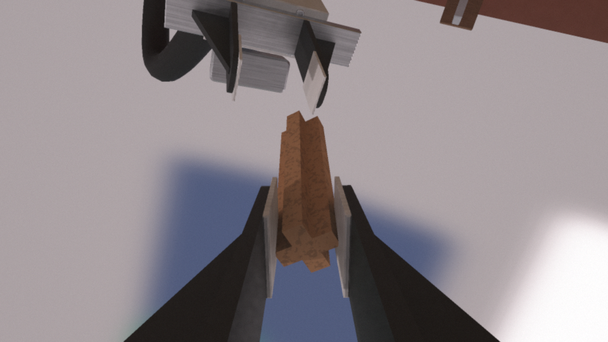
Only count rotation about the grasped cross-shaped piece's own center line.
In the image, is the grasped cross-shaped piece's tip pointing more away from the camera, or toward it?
away
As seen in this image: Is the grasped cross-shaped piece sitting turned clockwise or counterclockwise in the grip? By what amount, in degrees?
counterclockwise, 26 degrees
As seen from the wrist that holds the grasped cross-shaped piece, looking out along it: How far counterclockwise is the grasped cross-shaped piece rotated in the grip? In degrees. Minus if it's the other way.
+26
